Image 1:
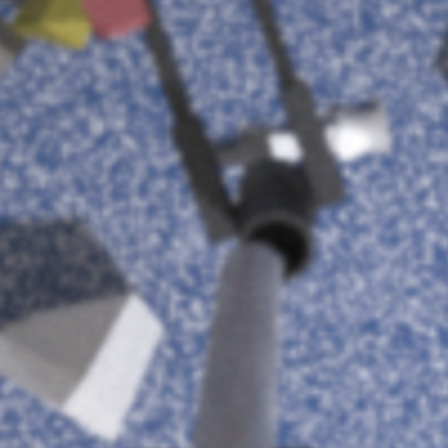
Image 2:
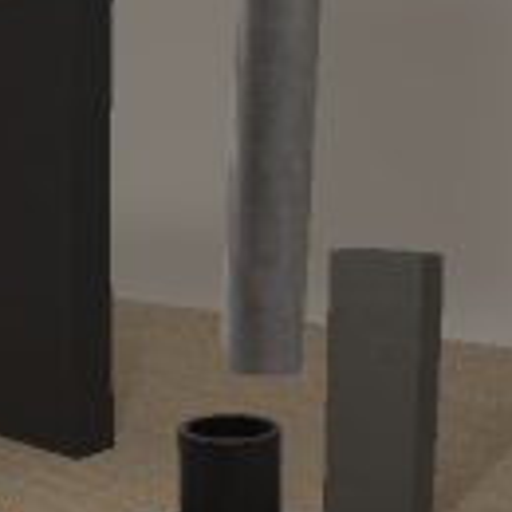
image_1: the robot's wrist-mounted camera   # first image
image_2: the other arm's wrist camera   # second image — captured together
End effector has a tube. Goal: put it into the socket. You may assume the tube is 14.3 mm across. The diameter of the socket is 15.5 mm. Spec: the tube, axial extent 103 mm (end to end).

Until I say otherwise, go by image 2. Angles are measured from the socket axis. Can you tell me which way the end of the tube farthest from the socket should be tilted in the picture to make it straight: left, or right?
Left
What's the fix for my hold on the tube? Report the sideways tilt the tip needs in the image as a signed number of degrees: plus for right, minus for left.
3°
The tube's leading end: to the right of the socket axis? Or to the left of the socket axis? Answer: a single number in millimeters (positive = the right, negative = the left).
5.5
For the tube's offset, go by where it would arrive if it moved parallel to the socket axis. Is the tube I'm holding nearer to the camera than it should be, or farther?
It's nearer than it should be.
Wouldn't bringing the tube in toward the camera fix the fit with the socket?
No
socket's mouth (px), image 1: (276, 249)
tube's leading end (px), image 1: (251, 271)
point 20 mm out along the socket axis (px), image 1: (277, 288)
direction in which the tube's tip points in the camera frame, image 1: [0.03, -0.39, 0.92]
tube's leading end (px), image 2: (260, 367)
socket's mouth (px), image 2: (229, 427)
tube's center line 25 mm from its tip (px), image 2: (267, 222)
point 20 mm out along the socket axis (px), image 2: (229, 316)
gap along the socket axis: 11.4 mm
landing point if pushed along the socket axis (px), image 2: (260, 430)
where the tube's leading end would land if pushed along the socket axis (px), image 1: (251, 249)
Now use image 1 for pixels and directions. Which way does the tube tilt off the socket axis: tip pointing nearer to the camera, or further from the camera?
nearer
